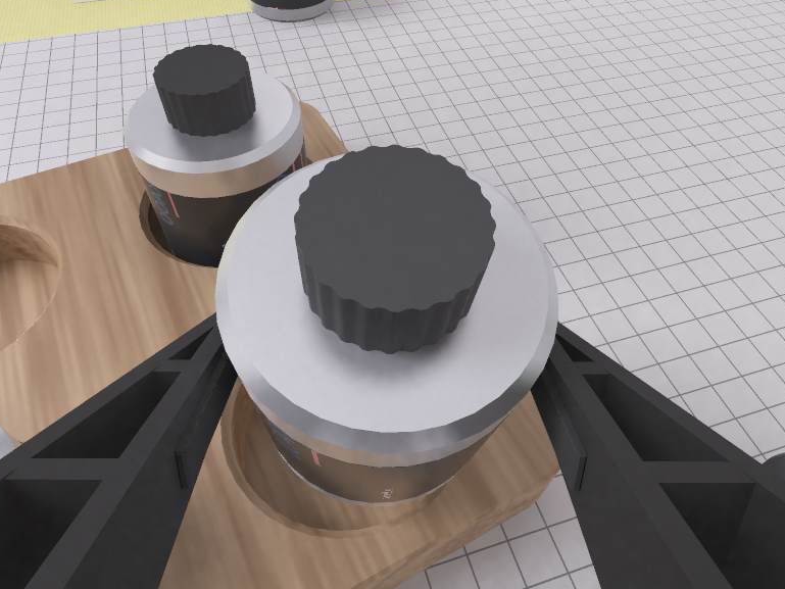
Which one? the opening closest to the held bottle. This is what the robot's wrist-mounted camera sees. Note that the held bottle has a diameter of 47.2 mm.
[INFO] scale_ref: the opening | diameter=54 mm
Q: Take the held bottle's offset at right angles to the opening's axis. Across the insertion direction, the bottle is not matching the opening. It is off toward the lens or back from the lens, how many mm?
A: Toward the lens, 3.0 mm.

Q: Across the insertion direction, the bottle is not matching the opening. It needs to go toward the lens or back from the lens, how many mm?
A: Back from the lens, 3.0 mm.

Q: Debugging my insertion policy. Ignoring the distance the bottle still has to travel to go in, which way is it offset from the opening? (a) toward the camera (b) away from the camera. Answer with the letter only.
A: a

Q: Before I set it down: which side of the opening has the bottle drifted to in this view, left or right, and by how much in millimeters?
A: Right, 7.0 millimeters

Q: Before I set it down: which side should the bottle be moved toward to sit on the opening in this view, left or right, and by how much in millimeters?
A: Left, 7.0 millimeters

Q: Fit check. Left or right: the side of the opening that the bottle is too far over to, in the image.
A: Right

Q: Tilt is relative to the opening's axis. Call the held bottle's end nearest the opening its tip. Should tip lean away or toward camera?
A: toward

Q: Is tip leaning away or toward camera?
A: away

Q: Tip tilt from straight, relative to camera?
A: 9° away from the camera.
